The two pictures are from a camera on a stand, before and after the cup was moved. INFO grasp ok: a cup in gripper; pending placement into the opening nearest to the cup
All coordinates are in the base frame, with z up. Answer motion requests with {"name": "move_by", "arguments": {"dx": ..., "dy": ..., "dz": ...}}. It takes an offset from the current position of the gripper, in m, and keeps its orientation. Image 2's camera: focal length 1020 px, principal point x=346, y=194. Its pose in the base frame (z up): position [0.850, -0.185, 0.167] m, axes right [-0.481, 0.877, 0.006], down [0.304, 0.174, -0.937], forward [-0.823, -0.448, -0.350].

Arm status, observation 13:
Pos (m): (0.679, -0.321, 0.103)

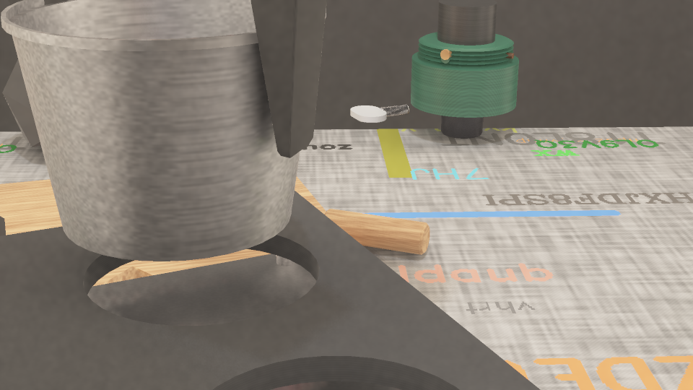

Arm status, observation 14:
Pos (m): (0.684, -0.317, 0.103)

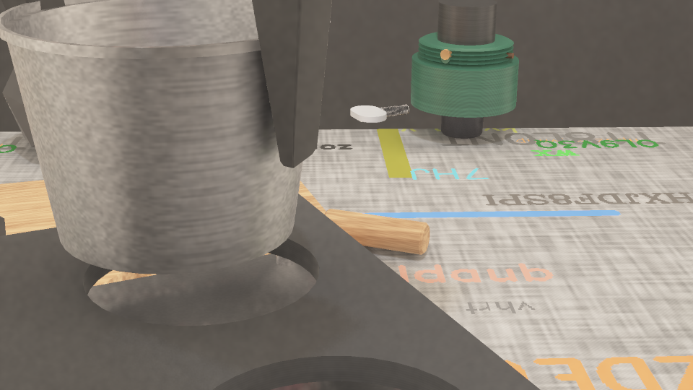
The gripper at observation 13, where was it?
(0.679, -0.321, 0.103)
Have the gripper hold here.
{"name": "move_by", "arguments": {"dx": 0.000, "dy": 0.000, "dz": 0.000}}
